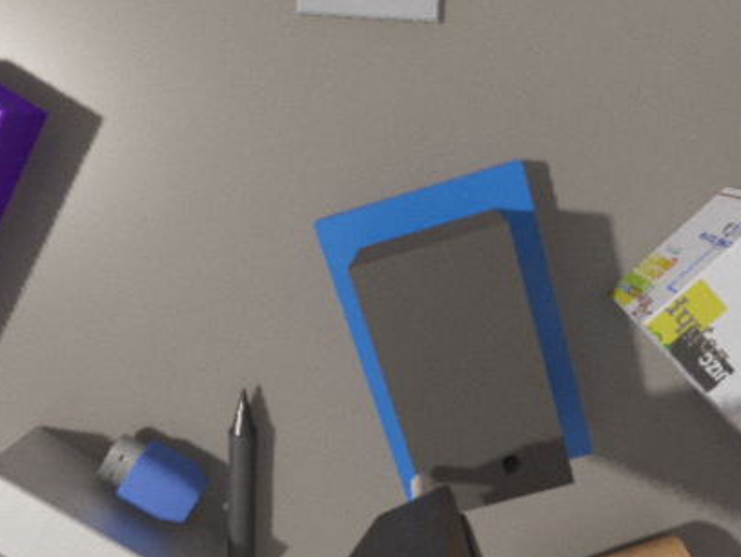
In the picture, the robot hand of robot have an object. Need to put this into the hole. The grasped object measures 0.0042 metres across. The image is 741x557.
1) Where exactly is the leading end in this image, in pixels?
x=421, y=482

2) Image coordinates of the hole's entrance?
x=511, y=464

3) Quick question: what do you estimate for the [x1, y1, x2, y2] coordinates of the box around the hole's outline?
[501, 455, 521, 473]

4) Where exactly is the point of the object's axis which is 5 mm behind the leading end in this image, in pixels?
x=421, y=493

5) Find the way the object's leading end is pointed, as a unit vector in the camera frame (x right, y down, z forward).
[-0.04, -0.24, 0.97]

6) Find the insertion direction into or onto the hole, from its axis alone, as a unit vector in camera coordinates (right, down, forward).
[0.00, -0.29, 0.96]

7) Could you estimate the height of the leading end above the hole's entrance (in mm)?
5 mm

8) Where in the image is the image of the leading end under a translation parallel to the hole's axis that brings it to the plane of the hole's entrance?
x=421, y=471

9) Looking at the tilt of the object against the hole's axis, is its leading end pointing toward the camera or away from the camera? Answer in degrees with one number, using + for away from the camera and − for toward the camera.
3
